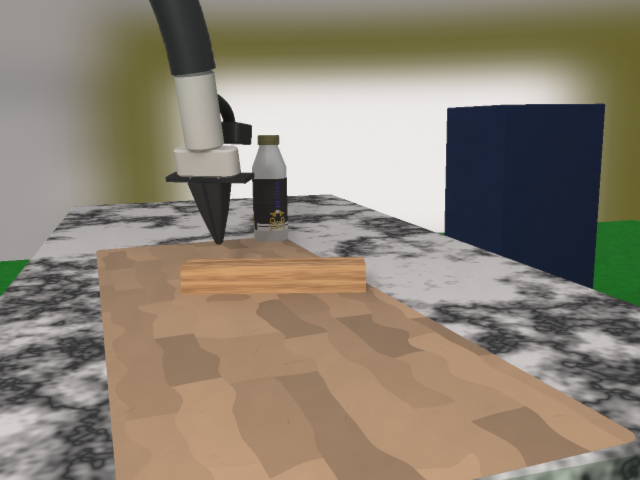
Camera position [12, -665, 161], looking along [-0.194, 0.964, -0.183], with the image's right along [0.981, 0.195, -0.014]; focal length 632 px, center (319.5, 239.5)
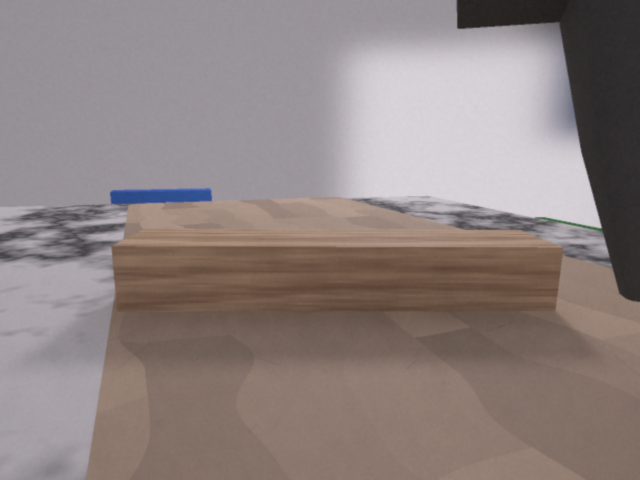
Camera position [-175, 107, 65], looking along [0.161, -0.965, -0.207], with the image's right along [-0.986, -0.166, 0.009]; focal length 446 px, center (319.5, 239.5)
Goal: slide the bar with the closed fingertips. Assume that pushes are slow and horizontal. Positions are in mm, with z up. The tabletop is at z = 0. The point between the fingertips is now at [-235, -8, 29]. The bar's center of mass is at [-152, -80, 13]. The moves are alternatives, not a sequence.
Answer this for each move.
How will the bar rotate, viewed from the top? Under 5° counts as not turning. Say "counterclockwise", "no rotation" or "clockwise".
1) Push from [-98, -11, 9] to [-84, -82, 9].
clockwise
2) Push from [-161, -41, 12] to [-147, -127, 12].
counterclockwise
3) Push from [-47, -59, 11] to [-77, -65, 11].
no rotation
